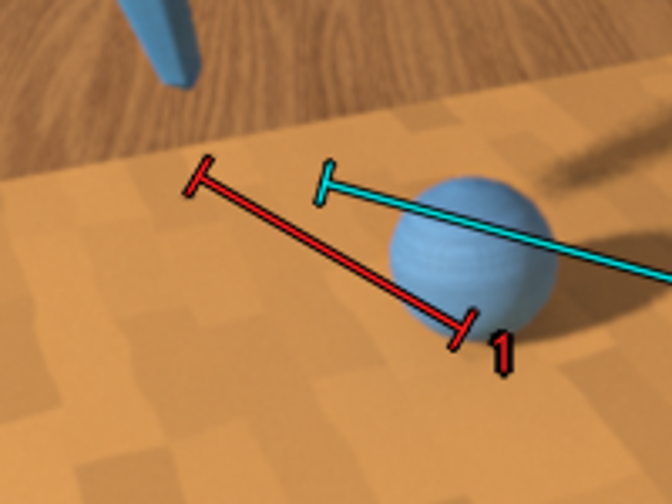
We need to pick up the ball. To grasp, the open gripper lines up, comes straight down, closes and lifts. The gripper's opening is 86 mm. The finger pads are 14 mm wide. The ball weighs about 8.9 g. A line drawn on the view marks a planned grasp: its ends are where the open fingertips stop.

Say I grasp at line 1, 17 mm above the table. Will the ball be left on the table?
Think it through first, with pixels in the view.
Open fingertips: [198, 176] and [463, 329]
Way in: clear.
The fingers overlap it by 7 mm from their tips.
They only catch its edge, so the first finger pushes it aside.
Answer: Yes.
